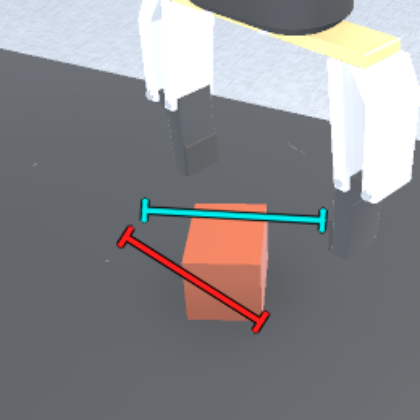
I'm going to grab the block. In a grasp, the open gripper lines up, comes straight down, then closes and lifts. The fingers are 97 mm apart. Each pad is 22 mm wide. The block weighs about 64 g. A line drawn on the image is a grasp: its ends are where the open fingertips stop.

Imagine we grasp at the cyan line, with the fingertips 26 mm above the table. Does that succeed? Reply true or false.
true
